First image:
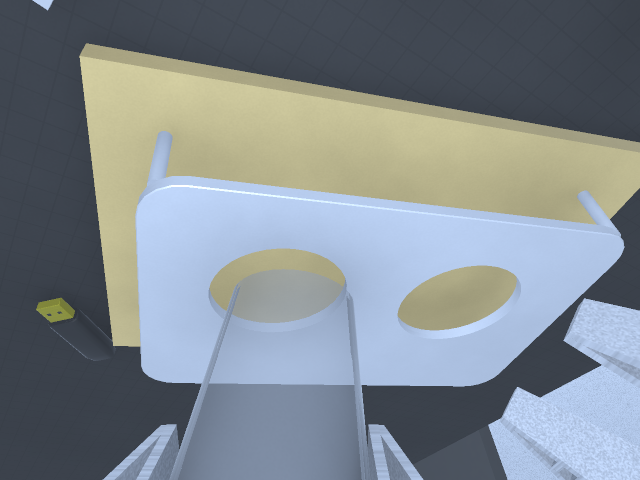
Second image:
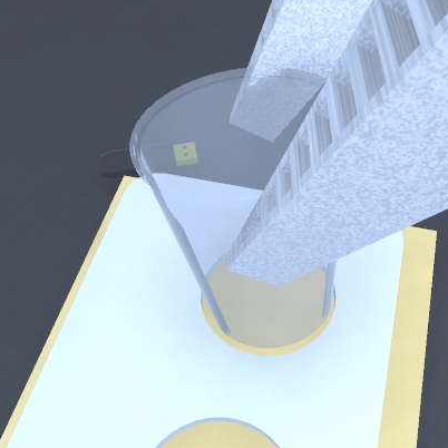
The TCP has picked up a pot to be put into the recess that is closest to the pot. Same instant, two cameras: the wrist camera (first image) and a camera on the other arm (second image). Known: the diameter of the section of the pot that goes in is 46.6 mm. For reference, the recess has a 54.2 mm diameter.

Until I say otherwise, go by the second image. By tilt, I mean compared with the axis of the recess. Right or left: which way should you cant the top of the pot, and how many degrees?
Right, 6 degrees

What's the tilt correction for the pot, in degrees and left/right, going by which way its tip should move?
6° left

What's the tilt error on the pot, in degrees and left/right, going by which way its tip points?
6° right

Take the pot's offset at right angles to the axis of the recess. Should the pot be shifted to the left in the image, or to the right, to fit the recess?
It should be shifted to the left.

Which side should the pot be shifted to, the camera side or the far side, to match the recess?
The far side, 5.3 mm.

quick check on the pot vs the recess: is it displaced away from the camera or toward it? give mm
toward the camera, 5.3 mm

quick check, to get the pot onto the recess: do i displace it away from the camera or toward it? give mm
away from the camera, 5.3 mm

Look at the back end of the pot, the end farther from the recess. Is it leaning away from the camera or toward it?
Away

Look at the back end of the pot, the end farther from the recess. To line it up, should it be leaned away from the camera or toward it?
Toward it
